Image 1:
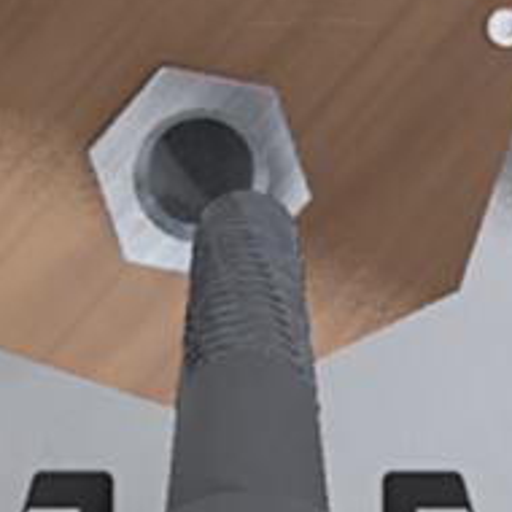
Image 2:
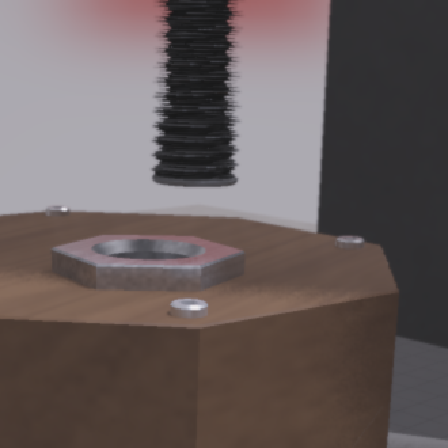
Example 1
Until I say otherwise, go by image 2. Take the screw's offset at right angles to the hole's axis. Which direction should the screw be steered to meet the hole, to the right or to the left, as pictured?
It should be steered to the left.

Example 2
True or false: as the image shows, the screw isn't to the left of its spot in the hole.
True

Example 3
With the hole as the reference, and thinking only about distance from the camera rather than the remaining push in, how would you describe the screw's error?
Closer to the camera than the target
